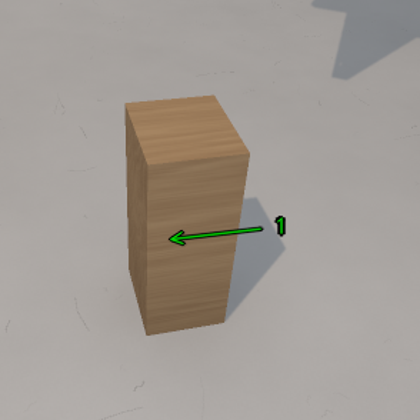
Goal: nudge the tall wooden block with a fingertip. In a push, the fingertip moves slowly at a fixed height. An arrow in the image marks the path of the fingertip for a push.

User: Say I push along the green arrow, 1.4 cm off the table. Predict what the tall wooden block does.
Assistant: It slides, and turns counterclockwise by about 35° (seen from above).

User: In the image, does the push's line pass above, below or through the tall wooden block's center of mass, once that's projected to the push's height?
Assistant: Above it

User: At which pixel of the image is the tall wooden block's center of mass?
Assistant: (178, 221)

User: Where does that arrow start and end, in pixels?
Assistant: From (260, 228) to (171, 239)
